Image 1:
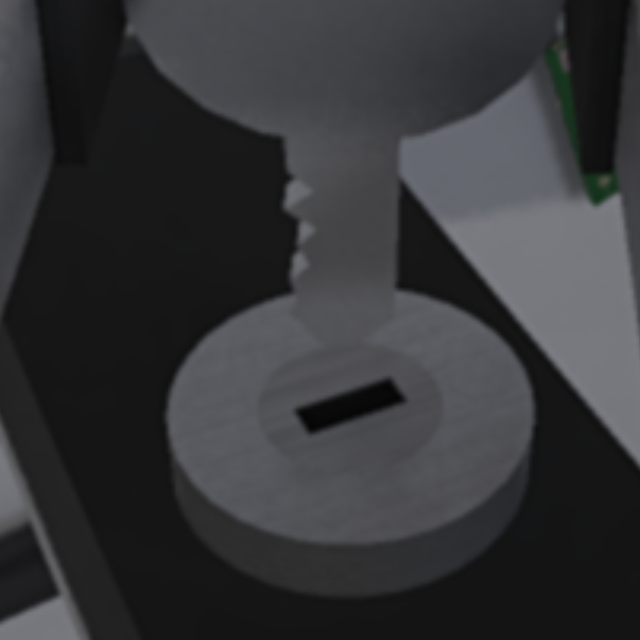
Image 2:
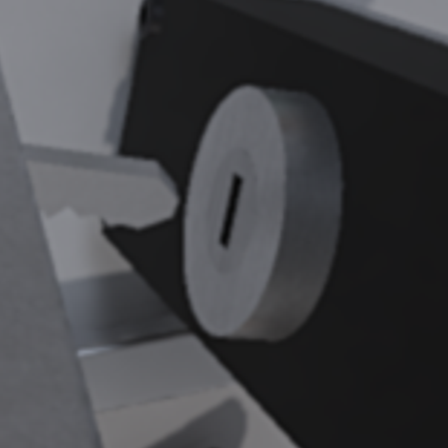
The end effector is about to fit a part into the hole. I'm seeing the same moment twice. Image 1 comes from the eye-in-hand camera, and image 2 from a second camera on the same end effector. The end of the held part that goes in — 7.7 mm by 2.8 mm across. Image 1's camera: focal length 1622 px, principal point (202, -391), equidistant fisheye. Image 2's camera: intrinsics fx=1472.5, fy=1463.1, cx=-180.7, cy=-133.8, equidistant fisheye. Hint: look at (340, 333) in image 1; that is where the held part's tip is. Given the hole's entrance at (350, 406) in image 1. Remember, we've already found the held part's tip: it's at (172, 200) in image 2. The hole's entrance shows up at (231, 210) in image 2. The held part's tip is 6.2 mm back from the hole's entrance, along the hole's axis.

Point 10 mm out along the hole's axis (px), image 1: (350, 312)
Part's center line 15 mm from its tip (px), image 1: (341, 176)
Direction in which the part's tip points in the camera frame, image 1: [0.04, 0.95, 0.31]
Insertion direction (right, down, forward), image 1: [0.06, 0.95, 0.32]
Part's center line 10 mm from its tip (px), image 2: (84, 188)
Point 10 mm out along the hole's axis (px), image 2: (143, 201)
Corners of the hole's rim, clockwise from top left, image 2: (234, 171), (243, 178), (228, 250), (218, 242)
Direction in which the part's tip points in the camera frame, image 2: [0.98, 0.18, 0.09]
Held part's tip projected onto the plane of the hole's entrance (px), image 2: (225, 205)
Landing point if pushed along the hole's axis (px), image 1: (340, 390)

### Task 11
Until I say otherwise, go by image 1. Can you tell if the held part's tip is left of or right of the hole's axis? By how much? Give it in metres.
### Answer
0.001 m left

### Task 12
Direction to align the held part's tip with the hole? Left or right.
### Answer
Right

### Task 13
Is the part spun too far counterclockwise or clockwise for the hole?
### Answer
Clockwise

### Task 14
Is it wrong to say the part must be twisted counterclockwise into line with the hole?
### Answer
No

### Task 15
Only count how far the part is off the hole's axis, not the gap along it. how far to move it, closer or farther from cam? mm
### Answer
closer, 2 mm

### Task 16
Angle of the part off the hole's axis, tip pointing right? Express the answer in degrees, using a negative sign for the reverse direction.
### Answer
-1

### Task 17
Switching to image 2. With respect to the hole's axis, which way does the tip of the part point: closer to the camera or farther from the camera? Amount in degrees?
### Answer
0°
